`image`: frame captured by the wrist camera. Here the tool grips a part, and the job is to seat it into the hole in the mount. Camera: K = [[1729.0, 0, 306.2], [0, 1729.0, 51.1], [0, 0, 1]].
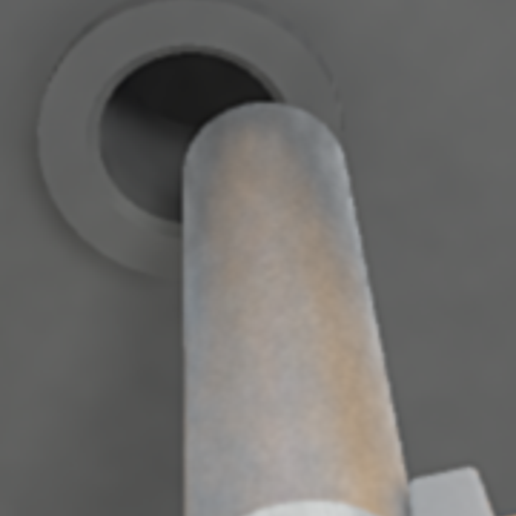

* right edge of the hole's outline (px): x=284, y=151
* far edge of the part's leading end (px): x=258, y=247
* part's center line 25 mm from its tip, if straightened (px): x=262, y=263
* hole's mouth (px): x=191, y=144
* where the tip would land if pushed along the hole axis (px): x=265, y=146
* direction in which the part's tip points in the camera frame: [-0.07, -0.40, 0.92]
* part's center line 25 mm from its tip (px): x=274, y=274
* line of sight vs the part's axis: 28 degrees
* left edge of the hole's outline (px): x=97, y=136
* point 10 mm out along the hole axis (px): x=187, y=174

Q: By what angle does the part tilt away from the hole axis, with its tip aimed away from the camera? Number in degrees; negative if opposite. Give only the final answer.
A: -3

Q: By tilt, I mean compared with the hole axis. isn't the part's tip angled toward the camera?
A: yes

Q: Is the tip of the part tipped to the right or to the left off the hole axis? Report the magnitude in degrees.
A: 4 degrees left

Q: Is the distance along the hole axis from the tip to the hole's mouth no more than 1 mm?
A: no
